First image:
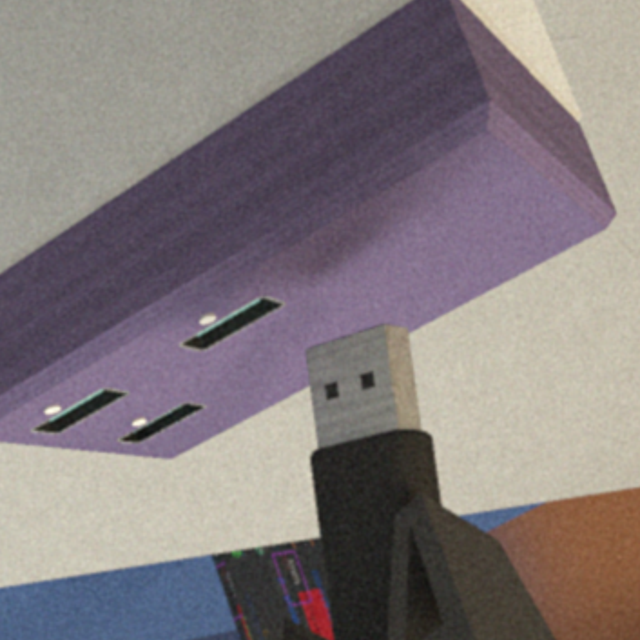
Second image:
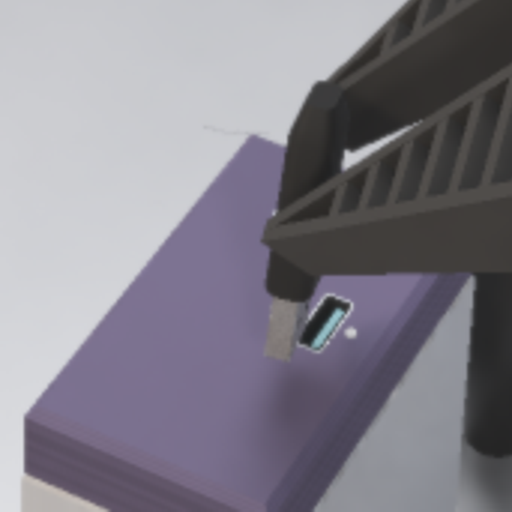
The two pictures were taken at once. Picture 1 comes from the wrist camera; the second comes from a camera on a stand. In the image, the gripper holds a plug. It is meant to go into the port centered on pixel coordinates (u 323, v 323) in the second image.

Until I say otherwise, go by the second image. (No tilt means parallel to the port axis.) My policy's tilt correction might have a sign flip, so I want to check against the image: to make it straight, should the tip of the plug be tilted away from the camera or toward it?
The tip should be tilted away from the camera.
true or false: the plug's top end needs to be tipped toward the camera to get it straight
true
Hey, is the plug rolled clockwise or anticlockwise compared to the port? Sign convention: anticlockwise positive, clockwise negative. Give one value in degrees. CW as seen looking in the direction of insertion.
+12
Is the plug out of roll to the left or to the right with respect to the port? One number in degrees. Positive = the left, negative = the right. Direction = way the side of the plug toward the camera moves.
-12
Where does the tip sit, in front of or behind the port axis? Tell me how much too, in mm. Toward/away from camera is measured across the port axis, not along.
in front, 12.9 mm
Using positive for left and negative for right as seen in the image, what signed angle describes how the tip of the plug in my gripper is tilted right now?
6°
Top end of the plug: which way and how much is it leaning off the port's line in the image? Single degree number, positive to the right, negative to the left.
6°
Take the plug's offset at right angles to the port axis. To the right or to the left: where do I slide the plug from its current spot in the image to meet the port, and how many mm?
To the right, 6.4 mm
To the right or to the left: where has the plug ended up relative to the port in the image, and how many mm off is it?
To the left, 6.4 mm
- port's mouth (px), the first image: [231, 324]
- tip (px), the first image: [355, 337]
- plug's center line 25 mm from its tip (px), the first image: [384, 555]
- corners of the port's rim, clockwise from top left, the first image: [179, 344], [262, 296], [284, 304], [203, 350]
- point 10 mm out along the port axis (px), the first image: [258, 400]
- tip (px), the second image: [285, 340]
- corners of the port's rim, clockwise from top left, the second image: [327, 294], [353, 304], [319, 352], [293, 341]
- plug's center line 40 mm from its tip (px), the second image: [318, 132]
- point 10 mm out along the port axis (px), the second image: [325, 281]
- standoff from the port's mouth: 8.9 mm
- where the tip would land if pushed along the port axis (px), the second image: [283, 378]
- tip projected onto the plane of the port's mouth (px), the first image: [329, 268]
